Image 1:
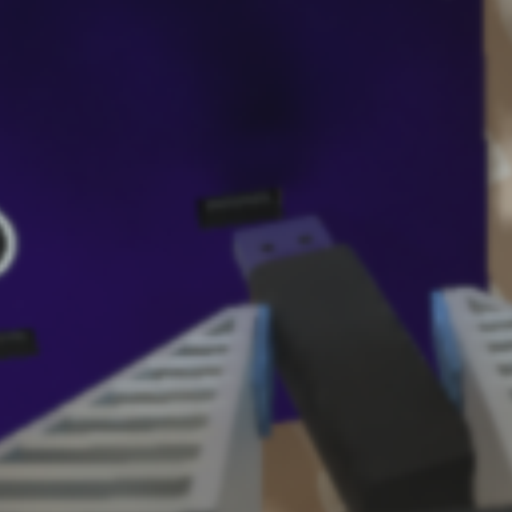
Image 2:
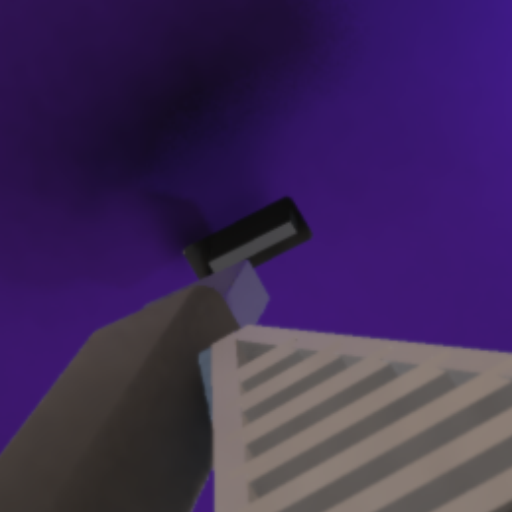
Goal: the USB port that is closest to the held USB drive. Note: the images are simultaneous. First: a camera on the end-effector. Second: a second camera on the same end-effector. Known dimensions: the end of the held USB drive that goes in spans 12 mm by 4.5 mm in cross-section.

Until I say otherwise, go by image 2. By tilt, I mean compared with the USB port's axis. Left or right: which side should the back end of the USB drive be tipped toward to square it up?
Right

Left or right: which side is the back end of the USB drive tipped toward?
Left

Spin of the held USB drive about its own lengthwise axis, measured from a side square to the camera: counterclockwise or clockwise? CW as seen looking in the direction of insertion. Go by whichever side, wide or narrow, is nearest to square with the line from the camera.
Clockwise

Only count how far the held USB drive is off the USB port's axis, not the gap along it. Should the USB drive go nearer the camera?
Yes

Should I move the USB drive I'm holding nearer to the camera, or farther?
I should move it nearer.

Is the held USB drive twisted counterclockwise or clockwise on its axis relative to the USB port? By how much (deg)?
0°

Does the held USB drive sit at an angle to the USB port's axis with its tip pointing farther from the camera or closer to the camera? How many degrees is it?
Closer, 1°

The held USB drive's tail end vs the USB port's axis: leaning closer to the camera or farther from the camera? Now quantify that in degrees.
Farther, 1°

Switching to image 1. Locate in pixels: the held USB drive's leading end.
(275, 236)

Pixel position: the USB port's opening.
(239, 209)

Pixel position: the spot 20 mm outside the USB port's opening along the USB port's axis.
(254, 275)

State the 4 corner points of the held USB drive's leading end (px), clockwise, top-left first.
(232, 231), (315, 213), (317, 240), (235, 258)

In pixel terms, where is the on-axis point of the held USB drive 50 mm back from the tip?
(414, 479)

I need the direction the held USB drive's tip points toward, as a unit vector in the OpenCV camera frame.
[-0.34, -0.34, 0.88]

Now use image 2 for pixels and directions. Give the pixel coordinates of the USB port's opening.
(247, 243)

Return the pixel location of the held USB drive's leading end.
(206, 301)

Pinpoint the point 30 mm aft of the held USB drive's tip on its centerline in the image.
(113, 451)

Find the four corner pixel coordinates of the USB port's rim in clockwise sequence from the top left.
(180, 249), (289, 193), (315, 237), (206, 292)

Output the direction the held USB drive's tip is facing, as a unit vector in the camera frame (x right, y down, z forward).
[0.30, -0.22, 0.93]

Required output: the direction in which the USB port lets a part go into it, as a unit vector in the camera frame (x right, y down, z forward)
[0.13, -0.22, 0.97]

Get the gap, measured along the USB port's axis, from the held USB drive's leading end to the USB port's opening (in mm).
10 mm

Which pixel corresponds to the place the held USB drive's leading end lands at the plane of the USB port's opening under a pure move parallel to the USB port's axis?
(213, 262)

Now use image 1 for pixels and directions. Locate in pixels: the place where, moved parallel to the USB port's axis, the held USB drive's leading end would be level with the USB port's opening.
(267, 204)
